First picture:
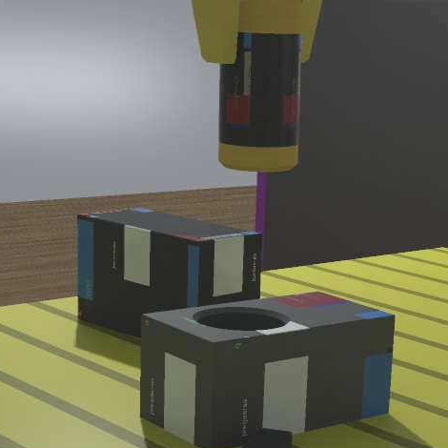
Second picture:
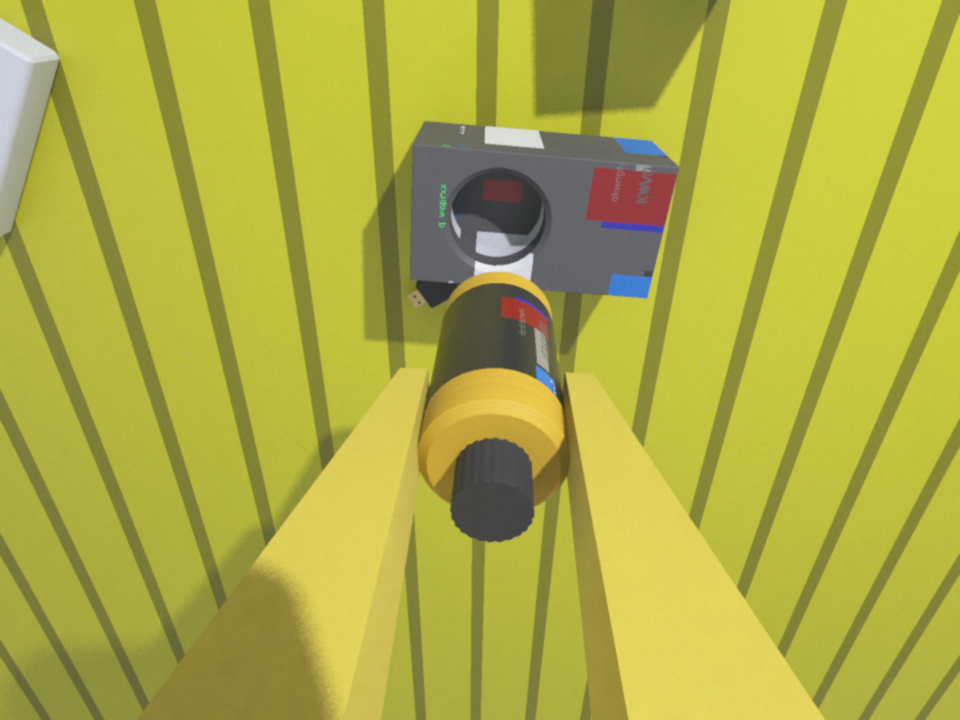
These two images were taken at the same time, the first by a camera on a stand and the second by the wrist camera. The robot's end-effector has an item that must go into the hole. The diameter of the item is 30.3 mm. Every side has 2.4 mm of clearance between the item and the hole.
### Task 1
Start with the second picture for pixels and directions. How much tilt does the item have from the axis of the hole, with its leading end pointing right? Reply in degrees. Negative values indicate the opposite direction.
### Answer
1.4
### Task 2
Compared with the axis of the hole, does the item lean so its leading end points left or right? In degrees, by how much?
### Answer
Right, 1.4°
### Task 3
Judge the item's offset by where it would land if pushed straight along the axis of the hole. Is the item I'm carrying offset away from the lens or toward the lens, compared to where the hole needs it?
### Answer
It's offset away from the lens.
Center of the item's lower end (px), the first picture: (257, 166)
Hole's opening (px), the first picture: (241, 318)
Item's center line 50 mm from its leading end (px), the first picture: (261, 31)
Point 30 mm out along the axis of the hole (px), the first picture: (244, 244)
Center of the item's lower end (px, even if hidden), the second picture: (497, 317)
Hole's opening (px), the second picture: (497, 222)
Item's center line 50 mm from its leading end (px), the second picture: (494, 428)
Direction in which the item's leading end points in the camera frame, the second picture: [0.04, -0.53, 0.85]
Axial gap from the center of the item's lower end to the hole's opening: 61.1 mm
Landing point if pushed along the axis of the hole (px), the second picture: (495, 241)
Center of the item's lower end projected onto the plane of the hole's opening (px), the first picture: (252, 322)
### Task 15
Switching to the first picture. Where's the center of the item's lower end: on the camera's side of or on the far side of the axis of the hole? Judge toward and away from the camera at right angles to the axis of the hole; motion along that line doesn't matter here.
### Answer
Camera's side
